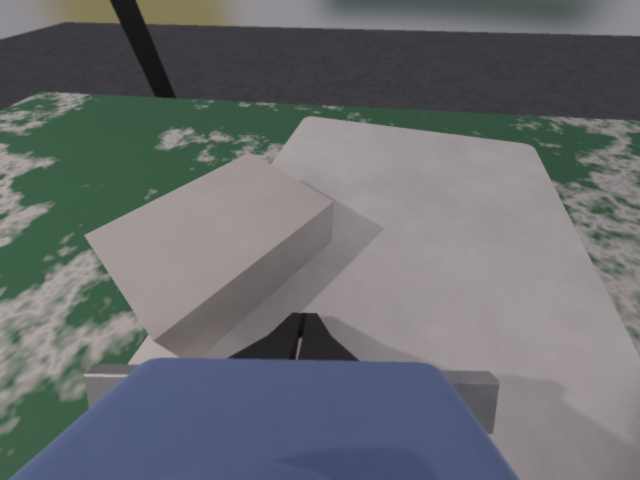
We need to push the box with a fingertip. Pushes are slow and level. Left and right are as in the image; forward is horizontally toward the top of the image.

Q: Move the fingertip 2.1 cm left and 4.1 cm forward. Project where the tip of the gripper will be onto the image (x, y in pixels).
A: (276, 258)

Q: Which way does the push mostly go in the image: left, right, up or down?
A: up

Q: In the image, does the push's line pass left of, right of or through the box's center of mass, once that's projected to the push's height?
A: Right of it

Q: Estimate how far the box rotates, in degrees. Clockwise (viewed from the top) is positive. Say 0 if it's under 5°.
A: -6
